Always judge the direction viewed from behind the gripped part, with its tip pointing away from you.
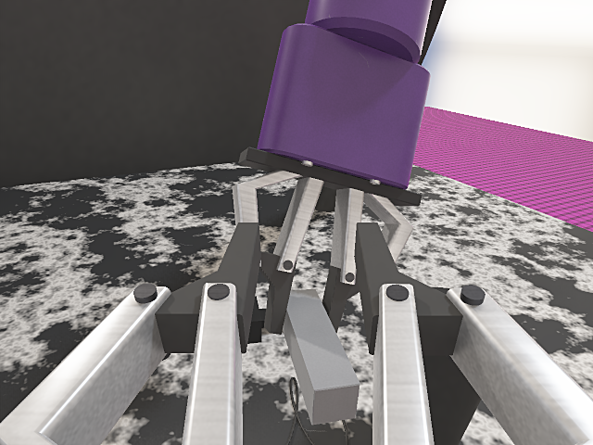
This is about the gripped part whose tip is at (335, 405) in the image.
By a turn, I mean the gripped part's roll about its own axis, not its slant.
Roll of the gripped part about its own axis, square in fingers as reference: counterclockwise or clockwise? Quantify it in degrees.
clockwise, 16.4°
